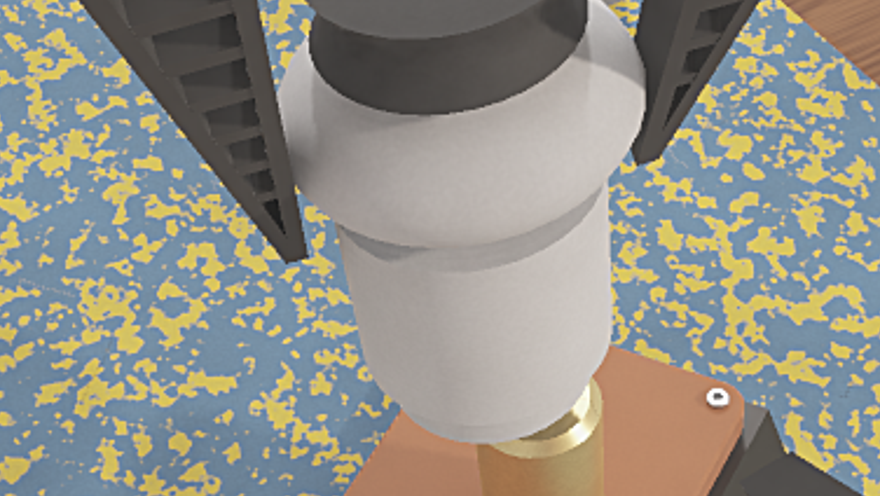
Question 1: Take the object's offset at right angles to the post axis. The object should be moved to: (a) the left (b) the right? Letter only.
b
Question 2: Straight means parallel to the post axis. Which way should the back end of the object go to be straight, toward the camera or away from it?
Toward the camera, by 2°.
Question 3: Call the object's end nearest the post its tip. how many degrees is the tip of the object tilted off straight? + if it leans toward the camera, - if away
+2°
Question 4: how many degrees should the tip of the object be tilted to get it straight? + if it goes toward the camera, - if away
-2°
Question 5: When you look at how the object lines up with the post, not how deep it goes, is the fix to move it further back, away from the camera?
Yes
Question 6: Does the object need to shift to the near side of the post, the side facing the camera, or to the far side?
far
